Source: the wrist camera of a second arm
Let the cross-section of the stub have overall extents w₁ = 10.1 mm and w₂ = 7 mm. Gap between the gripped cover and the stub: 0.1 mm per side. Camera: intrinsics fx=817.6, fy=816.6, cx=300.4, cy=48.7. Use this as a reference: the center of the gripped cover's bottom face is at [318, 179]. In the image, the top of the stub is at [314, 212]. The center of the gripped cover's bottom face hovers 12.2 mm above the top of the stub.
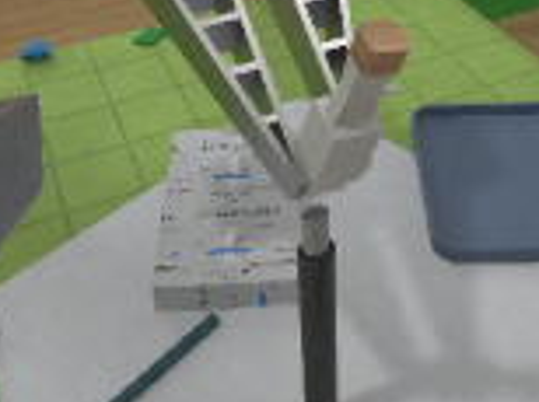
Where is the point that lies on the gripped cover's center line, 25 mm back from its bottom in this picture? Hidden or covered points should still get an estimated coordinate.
[339, 134]

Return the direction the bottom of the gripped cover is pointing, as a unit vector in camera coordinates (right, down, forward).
[-0.25, 0.68, 0.68]

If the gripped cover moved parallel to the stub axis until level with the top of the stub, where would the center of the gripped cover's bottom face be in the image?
[319, 205]

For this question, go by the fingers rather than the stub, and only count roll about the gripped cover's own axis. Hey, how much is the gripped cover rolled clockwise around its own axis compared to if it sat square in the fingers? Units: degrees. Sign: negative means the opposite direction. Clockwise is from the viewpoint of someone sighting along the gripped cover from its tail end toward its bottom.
+2

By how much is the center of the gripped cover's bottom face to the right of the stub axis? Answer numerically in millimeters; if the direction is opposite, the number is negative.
+1.7

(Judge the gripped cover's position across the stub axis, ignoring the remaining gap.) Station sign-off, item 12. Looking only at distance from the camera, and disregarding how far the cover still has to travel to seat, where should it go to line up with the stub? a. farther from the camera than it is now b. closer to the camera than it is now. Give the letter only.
b

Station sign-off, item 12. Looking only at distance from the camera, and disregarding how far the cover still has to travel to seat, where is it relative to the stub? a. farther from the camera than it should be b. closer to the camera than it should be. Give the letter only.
a

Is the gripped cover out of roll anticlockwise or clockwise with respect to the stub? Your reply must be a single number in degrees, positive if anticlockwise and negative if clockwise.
0

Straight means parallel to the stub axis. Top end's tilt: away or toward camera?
toward

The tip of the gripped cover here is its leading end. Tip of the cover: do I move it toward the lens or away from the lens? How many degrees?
Toward the lens, 13°

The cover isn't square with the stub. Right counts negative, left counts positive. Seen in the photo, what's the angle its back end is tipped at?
-16°
